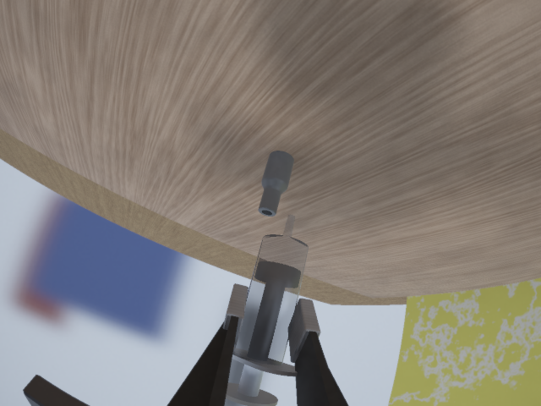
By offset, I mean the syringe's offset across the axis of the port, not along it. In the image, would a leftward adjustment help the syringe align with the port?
Yes

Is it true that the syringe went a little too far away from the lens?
No

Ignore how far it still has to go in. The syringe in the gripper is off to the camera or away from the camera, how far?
To the camera, 9.4 mm.
